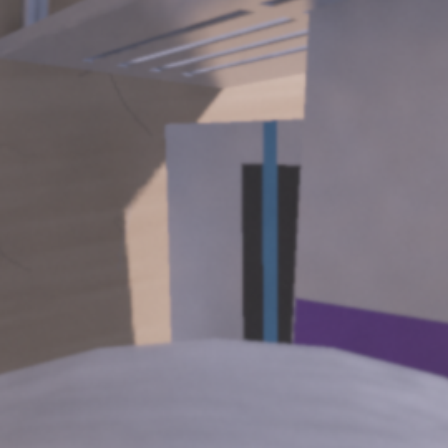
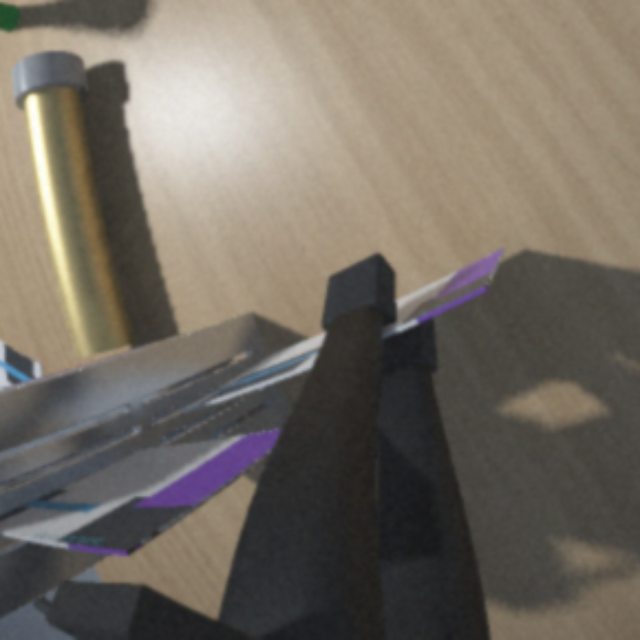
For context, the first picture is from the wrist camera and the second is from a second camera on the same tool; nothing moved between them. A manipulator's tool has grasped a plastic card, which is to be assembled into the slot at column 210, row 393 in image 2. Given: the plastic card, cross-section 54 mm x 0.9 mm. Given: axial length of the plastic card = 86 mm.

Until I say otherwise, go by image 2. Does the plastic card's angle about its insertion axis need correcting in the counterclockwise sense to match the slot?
No.
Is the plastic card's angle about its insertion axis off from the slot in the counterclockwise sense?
Yes.
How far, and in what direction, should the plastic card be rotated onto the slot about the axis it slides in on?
2 degrees clockwise
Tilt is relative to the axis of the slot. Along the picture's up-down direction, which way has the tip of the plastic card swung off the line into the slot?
Downward
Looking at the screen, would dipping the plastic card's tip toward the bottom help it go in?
No
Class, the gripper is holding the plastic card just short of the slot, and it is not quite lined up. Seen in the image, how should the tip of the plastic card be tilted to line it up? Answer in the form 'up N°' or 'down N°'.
up 5°
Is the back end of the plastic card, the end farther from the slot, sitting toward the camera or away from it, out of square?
Away from it
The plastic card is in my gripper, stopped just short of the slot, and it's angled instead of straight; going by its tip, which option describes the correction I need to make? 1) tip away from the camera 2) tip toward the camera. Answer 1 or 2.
1
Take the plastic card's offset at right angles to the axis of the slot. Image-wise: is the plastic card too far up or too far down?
Too far up
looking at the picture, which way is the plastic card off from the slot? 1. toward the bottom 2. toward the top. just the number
2
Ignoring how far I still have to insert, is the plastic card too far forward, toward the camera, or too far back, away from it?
It's too far back.
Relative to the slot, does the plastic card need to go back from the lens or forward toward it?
Forward toward the lens, 1 mm.
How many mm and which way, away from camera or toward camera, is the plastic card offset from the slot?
1 mm away from the camera.
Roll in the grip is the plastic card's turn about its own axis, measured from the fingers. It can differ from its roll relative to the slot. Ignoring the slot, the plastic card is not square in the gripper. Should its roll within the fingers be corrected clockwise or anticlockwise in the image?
Anticlockwise
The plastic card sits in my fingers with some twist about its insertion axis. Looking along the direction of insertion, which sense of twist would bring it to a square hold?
Counterclockwise
